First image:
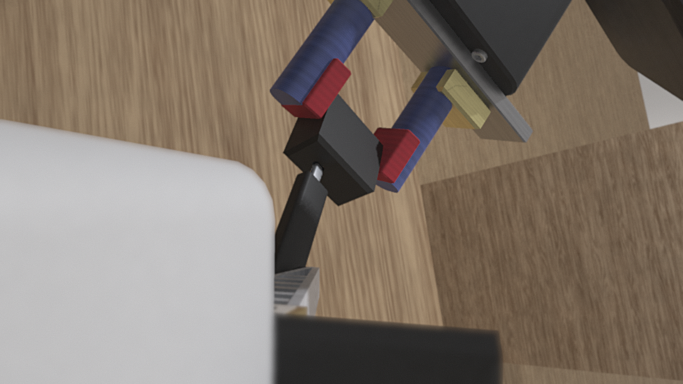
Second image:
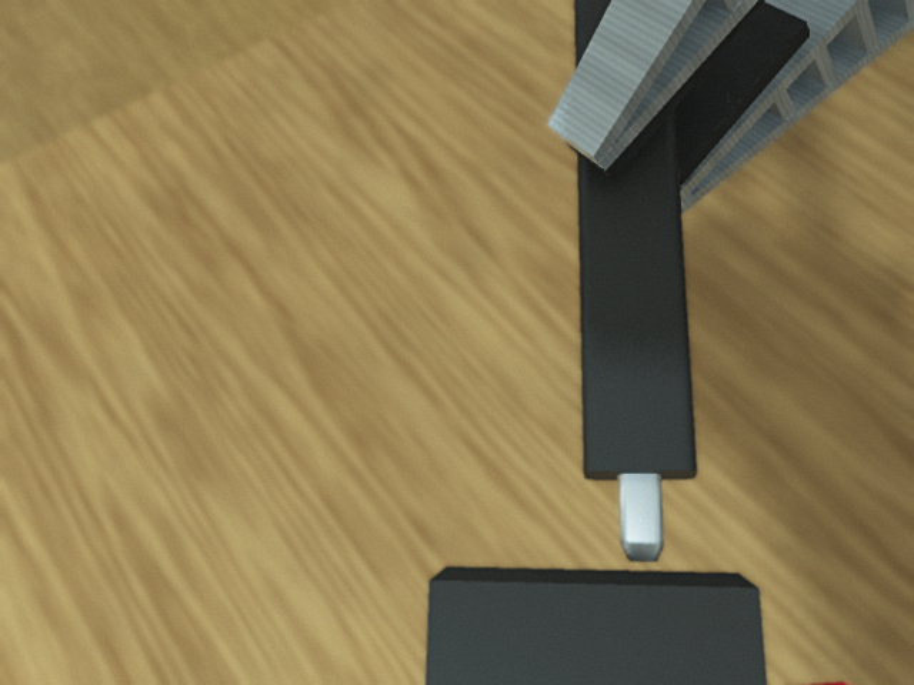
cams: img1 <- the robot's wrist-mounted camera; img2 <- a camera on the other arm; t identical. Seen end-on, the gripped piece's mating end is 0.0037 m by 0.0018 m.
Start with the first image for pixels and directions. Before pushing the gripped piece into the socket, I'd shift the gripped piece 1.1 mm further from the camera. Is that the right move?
No. Twist the gripped piece 5° anticlockwise, as seen from its tail end. Then make that move, and guide it straight in.
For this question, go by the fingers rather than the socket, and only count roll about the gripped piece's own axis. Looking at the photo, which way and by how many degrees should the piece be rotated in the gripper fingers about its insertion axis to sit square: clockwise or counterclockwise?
clockwise, 23°
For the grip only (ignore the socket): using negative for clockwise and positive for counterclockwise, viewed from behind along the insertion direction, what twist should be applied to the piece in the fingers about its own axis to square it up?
-23°
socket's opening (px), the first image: [318, 166]
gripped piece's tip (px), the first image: [318, 166]
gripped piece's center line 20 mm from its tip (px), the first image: [300, 220]
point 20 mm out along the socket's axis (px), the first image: [300, 219]
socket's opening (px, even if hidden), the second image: [634, 575]
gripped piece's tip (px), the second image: [642, 561]
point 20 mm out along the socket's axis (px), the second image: [625, 349]
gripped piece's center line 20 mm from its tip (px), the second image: [633, 335]
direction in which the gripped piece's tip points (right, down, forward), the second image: [-0.03, 0.95, -0.32]
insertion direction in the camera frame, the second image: [-0.03, 0.95, -0.32]
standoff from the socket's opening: 1.0 mm
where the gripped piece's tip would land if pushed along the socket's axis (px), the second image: [643, 574]
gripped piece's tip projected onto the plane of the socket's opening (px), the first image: [319, 163]
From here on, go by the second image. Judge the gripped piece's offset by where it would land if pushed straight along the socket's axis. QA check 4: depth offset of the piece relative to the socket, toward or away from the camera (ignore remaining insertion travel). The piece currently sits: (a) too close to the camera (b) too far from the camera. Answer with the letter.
a
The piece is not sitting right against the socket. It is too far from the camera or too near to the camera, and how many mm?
Too near to the camera, by 0.9 mm.
